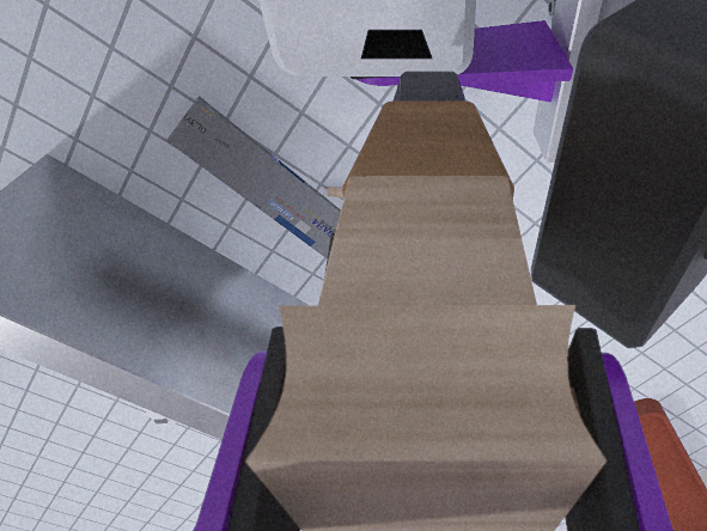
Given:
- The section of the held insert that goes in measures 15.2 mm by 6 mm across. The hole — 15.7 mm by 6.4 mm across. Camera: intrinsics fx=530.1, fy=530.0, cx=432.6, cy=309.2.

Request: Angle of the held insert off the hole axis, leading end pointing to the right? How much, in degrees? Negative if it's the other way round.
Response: 0

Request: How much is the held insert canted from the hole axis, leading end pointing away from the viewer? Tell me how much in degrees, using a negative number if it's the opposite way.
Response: 0

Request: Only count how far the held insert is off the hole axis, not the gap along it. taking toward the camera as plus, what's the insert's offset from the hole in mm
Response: -1 mm

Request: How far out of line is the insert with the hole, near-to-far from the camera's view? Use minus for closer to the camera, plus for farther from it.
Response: +1 mm

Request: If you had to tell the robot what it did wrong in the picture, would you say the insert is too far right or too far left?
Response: I'd say it's too far right.

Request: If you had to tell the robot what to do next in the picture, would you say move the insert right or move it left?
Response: I'd say move it left.
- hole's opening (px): (395, 44)
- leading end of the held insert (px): (429, 82)
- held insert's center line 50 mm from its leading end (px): (428, 273)
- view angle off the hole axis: 27 degrees
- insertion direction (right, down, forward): [0.00, -0.81, 0.59]
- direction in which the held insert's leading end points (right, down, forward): [0.00, -0.81, 0.59]

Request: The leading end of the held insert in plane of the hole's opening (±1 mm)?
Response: no
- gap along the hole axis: 12 mm
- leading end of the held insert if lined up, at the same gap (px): (393, 74)
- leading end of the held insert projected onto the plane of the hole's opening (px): (429, 52)
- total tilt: 0 degrees
